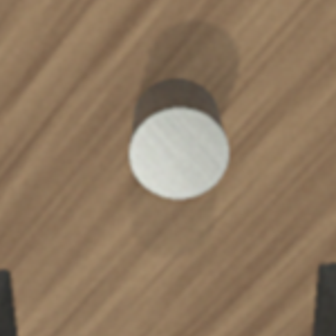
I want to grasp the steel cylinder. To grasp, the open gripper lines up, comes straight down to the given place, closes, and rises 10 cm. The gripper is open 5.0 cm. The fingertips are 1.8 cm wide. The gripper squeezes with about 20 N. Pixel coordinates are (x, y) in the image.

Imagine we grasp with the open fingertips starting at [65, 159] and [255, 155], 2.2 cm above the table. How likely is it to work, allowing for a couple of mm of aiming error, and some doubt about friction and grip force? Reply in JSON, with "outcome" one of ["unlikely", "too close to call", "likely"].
{"outcome": "too close to call"}
